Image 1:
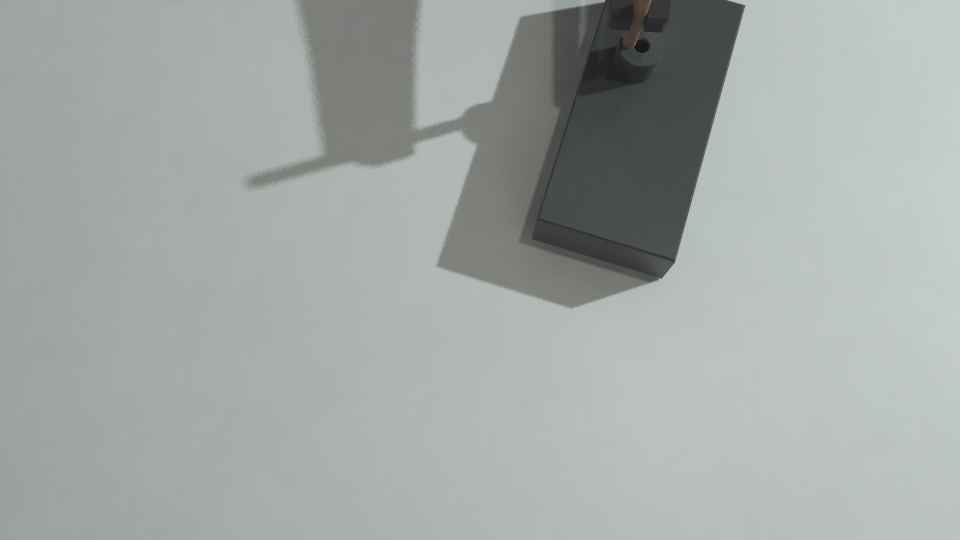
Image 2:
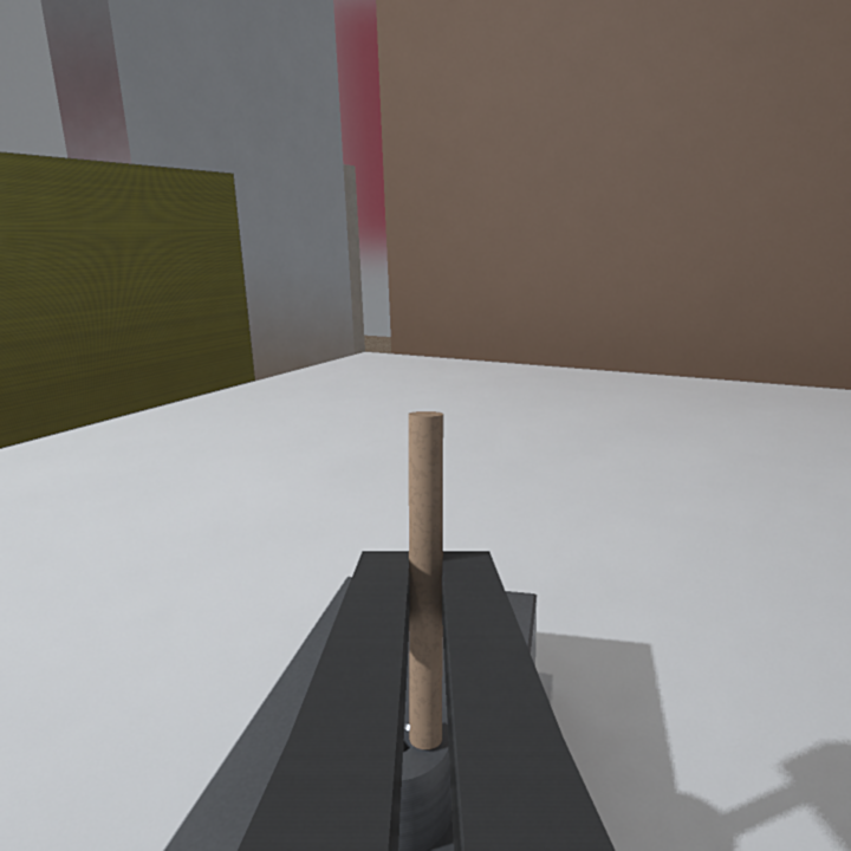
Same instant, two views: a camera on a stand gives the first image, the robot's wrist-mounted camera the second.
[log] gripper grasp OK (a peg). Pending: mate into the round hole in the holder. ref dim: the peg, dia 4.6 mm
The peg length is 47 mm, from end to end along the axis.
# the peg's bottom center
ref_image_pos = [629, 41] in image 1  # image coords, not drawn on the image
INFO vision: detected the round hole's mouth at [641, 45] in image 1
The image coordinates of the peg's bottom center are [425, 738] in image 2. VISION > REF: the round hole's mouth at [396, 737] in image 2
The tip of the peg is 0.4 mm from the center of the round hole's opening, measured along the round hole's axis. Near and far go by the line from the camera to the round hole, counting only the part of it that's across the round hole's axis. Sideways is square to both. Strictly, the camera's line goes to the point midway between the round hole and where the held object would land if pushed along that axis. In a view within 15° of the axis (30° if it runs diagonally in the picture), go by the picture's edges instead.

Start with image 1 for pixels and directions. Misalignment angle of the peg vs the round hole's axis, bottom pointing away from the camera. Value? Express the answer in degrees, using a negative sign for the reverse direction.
7
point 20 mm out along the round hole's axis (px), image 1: [652, 15]
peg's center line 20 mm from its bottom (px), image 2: [425, 606]
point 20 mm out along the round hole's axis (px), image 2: [390, 615]
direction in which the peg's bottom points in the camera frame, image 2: [0.00, 0.99, 0.17]
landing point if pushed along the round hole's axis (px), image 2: [425, 740]
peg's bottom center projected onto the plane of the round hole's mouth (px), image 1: [629, 42]
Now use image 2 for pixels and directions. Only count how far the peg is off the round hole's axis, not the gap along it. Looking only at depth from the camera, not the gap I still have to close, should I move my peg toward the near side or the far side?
Toward the far side.
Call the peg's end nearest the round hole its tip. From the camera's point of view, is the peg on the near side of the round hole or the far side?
The near side.
